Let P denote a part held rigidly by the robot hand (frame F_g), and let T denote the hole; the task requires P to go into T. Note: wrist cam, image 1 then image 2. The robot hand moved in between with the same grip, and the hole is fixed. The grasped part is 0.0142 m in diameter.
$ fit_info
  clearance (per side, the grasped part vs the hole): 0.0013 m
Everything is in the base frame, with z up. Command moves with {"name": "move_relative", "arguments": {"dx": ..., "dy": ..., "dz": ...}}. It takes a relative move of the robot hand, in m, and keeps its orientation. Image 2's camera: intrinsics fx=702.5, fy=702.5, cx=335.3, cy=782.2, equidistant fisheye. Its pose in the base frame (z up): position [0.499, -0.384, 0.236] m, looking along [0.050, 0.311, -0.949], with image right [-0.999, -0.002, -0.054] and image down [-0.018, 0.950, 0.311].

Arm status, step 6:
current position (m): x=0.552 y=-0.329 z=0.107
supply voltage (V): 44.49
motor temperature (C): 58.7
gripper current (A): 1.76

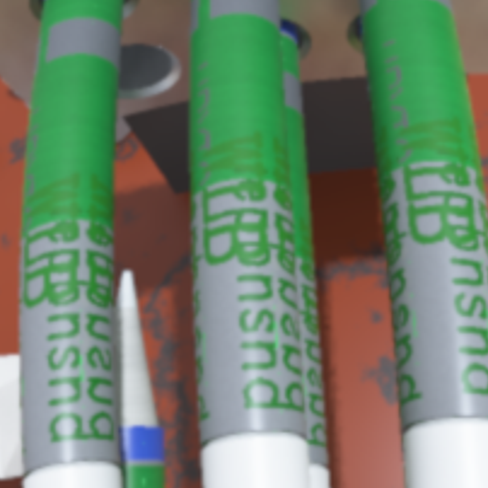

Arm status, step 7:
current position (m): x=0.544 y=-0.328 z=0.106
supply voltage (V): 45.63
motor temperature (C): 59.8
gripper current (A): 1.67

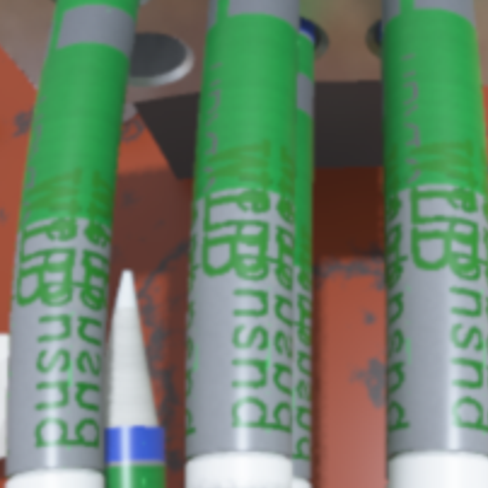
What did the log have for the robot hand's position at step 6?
x=0.552 y=-0.329 z=0.107

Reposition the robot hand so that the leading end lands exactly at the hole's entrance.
{"name": "move_relative", "arguments": {"dx": 0.000, "dy": -0.053, "dz": 0.002}}
